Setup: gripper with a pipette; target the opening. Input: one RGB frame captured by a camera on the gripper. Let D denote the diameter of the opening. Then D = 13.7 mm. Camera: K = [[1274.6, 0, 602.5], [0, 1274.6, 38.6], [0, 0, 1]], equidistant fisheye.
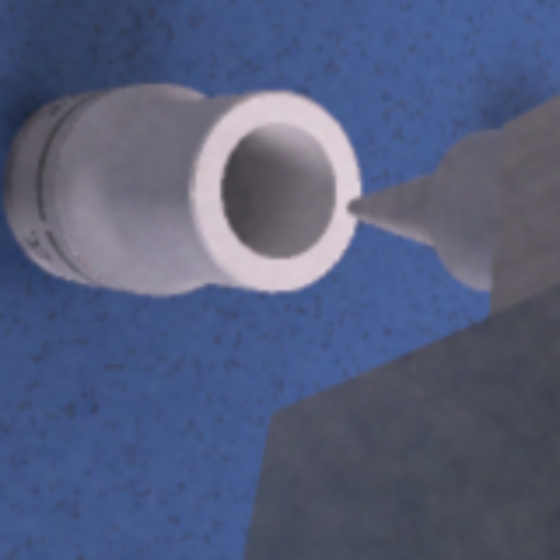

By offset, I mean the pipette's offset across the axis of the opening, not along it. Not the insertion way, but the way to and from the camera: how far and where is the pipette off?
1.2 mm too far from the camera

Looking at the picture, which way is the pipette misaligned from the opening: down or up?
Down
